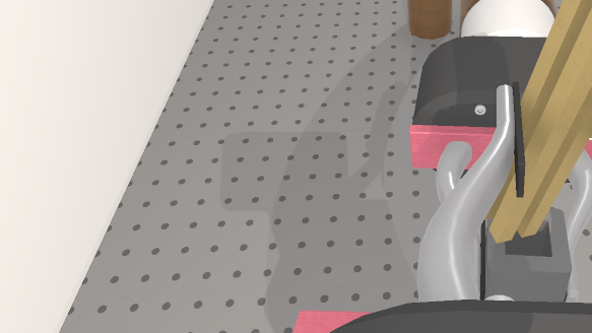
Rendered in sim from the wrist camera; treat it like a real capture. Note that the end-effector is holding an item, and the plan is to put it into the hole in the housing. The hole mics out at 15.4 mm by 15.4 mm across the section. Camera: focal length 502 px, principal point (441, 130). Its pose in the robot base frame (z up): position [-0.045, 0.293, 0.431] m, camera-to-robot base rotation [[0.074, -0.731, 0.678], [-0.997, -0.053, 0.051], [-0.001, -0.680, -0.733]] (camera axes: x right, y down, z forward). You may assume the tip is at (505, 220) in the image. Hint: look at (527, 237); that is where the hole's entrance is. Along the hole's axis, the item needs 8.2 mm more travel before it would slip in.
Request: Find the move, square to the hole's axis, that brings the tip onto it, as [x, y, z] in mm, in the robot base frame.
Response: [0.2, -7.9, 0.2]

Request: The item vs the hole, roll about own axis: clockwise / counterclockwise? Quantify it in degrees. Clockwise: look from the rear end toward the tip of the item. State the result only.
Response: Counterclockwise, 28°

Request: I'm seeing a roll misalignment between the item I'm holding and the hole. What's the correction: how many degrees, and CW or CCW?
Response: 28° CW

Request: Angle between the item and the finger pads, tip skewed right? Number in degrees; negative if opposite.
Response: -17

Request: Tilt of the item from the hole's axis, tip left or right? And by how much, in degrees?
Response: Left, 14°

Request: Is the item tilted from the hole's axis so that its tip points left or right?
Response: Left

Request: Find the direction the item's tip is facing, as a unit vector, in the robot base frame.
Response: [-0.12, 0.22, -0.97]

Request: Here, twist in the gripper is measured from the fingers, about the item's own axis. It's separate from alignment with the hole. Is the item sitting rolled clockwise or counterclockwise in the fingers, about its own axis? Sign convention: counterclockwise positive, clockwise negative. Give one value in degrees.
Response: 28
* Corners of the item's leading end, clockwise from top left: (476, 207), (513, 199), (535, 234), (496, 243)
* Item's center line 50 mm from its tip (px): (562, 103)
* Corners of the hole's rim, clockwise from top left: (504, 218), (548, 220), (552, 256), (505, 254)
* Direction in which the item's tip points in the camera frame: [-0.22, 0.74, 0.64]
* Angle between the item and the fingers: 90°
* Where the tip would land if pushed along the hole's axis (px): (504, 236)
